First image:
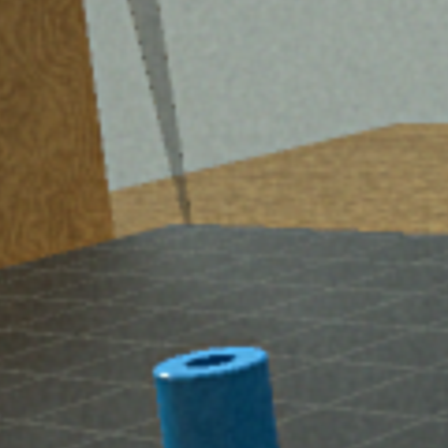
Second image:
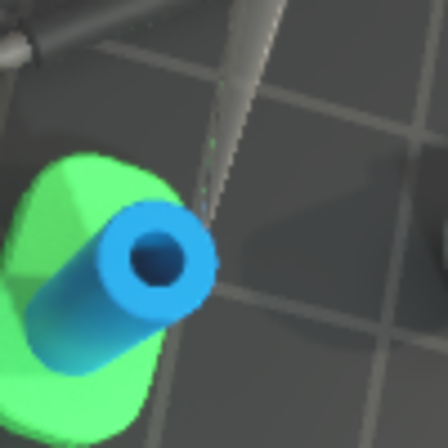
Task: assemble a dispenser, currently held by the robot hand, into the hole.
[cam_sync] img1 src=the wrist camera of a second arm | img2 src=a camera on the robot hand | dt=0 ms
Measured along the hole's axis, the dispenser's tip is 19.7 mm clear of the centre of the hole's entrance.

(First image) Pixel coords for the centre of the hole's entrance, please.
x=210, y=360
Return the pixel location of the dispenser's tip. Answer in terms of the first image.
x=188, y=224
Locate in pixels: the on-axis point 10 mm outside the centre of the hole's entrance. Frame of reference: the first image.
x=201, y=291
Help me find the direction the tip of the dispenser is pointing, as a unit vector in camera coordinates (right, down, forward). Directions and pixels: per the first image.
[0.09, 0.90, 0.42]
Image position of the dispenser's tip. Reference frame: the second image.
x=204, y=226
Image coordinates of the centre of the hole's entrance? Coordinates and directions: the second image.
x=157, y=259
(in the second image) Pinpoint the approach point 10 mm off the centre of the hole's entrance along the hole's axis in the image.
x=177, y=243
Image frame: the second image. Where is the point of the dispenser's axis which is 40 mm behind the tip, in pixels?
x=251, y=29
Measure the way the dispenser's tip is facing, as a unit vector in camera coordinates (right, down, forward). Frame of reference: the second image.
[-0.17, 0.44, 0.88]
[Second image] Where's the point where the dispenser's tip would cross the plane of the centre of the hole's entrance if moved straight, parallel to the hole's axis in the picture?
x=162, y=258
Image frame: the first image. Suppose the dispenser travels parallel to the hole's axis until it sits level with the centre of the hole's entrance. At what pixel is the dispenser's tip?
x=206, y=361
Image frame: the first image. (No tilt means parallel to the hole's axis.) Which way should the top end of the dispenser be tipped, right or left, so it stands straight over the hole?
It should be tipped right.
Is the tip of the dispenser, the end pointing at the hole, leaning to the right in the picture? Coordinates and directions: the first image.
Yes
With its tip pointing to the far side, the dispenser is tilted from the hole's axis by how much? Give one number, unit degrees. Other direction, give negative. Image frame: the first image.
18
